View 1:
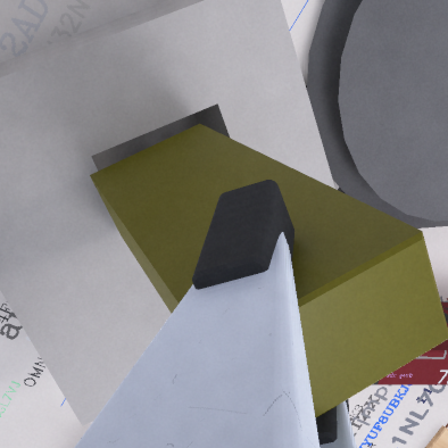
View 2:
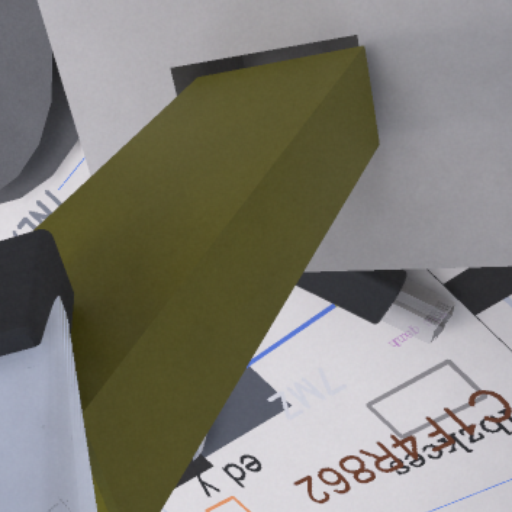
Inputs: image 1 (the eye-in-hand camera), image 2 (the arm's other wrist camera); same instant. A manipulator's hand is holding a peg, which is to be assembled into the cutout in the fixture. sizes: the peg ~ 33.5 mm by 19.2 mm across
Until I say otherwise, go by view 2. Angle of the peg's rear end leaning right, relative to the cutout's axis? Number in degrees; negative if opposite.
-2.0

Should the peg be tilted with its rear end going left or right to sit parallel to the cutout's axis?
Right

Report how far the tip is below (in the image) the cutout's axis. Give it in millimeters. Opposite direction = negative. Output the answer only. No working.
-2

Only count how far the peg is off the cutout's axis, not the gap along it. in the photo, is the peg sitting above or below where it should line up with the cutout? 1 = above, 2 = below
1

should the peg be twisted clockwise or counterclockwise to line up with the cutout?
clockwise

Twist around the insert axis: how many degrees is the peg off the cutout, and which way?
1.8°, counterclockwise

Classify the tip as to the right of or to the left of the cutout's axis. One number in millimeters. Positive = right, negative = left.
4

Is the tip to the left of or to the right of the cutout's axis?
Right

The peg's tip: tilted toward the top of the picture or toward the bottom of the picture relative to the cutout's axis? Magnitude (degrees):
Up, 0.7 deg
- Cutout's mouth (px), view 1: (171, 168)
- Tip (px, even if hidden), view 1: (159, 179)
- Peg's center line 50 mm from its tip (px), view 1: (213, 227)
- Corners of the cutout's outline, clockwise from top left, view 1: (91, 156), (217, 103), (245, 179), (126, 231)
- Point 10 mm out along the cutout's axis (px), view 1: (179, 176)
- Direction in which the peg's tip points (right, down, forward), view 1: [-0.39, -0.34, 0.85]
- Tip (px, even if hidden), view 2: (286, 108)
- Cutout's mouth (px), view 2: (268, 110)
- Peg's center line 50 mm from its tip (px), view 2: (187, 227)
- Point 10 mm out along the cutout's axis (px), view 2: (253, 129)
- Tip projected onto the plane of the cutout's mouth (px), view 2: (290, 103)
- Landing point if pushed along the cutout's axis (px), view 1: (157, 177)

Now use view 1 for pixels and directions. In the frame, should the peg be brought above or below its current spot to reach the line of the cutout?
Above

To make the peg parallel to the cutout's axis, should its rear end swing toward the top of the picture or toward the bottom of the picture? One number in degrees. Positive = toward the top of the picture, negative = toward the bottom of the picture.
-0.6
